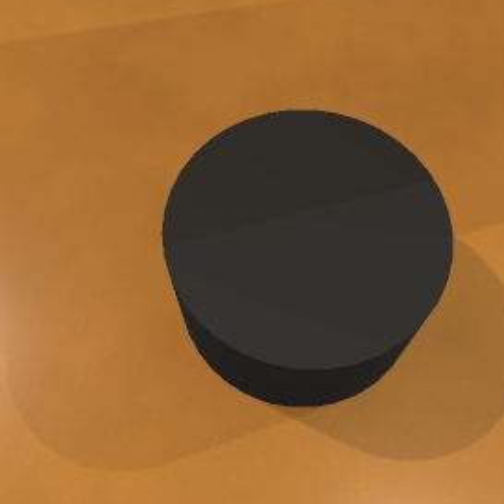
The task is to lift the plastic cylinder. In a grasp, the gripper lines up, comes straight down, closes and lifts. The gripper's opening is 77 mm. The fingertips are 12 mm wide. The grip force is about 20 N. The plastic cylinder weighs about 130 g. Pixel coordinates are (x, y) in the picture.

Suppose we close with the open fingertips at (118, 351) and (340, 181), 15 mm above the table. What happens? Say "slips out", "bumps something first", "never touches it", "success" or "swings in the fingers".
bumps something first
